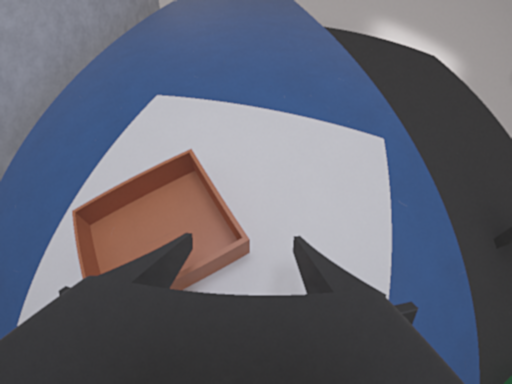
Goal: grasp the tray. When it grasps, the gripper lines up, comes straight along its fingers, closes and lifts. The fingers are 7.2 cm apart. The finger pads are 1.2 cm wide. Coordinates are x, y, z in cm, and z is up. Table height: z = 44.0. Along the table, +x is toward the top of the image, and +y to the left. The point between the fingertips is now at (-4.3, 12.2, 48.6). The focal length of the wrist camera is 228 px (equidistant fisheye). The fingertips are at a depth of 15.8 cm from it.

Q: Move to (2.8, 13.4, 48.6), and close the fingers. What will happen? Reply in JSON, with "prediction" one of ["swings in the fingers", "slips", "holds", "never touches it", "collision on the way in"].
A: {"prediction": "never touches it"}

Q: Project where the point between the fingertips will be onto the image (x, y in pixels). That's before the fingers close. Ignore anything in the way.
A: (231, 165)
